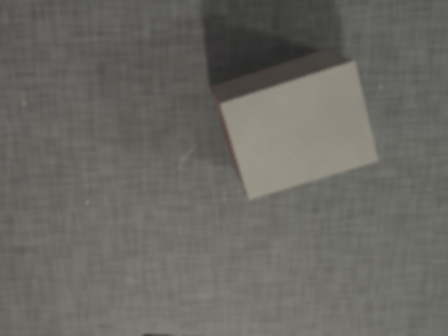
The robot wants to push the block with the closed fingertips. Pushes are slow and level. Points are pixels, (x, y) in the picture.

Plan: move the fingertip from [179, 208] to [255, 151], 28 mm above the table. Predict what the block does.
It slides along with almost no turn.
